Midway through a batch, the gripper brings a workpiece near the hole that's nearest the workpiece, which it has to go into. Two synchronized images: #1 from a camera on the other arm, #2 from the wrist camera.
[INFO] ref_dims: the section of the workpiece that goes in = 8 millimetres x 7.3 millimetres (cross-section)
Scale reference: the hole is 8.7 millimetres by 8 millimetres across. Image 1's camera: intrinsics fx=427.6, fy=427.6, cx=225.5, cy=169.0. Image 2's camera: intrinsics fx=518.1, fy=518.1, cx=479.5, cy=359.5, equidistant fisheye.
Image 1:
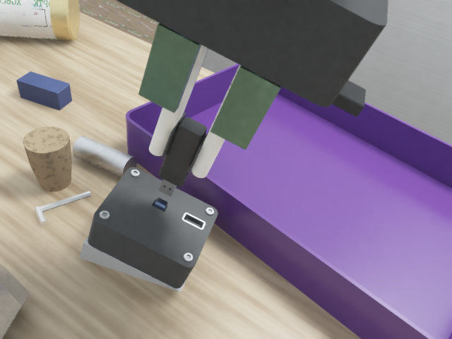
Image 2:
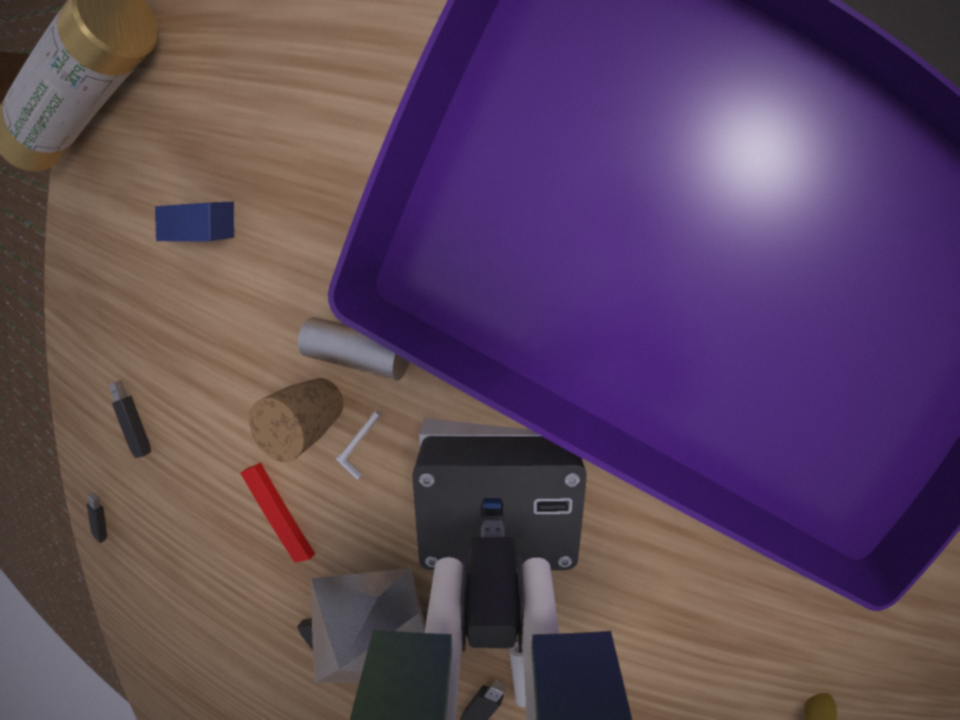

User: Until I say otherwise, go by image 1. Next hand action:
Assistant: It's lined up and straight, so guide it straight in.
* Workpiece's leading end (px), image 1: (167, 189)
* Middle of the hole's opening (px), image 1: (160, 204)
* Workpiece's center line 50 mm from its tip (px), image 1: (192, 128)
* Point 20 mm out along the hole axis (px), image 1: (169, 183)
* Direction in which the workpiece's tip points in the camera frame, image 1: [-0.35, 0.65, 0.68]
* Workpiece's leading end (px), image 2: (492, 528)
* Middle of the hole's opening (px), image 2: (492, 506)
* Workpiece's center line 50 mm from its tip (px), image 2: (492, 632)
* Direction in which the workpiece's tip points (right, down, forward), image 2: [0.02, -0.28, 0.96]
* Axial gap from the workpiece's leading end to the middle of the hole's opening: 14.2 mm
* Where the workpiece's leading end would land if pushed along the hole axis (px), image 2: (492, 506)
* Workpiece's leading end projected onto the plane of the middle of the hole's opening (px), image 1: (161, 204)
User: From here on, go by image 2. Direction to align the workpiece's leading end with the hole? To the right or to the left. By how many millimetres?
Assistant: Left, 0.3 mm
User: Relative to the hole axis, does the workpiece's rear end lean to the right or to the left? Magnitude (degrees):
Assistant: 0 deg
